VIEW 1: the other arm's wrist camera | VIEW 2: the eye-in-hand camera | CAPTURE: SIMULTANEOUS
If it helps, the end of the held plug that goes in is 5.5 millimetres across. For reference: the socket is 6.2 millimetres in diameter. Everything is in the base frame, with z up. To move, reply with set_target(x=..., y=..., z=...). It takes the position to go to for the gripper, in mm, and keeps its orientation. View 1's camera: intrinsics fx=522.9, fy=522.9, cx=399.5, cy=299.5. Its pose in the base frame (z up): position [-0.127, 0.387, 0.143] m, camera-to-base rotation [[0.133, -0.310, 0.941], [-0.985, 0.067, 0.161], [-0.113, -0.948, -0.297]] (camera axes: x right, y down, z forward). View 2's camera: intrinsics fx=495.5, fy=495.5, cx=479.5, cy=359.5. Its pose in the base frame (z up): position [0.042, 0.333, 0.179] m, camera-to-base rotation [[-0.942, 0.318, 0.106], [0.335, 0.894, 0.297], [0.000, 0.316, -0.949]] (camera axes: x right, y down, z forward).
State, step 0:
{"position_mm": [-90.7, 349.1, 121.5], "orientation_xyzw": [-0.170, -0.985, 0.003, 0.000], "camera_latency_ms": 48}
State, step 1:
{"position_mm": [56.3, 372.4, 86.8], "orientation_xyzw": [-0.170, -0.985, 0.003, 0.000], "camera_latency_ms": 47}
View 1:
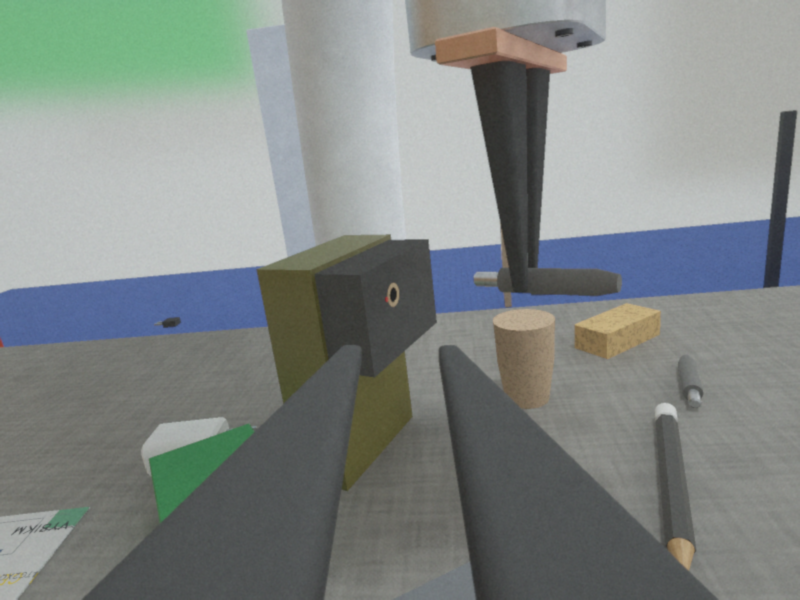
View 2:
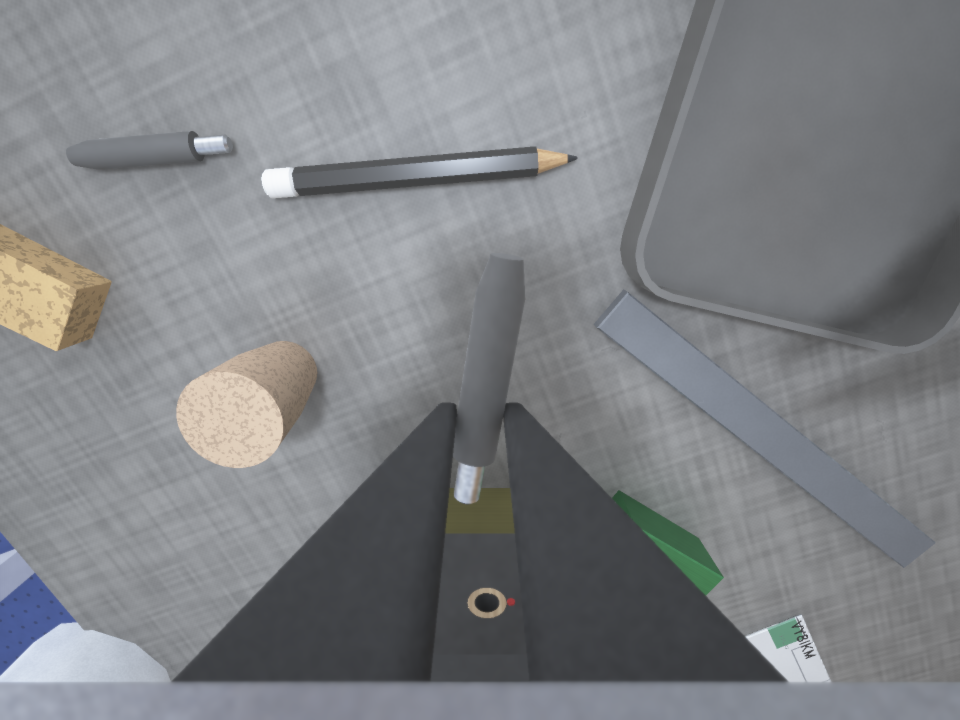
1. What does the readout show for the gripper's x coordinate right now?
56.3 mm
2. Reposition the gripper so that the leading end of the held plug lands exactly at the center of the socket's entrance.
set_target(x=63.2, y=405.9, z=80.8)
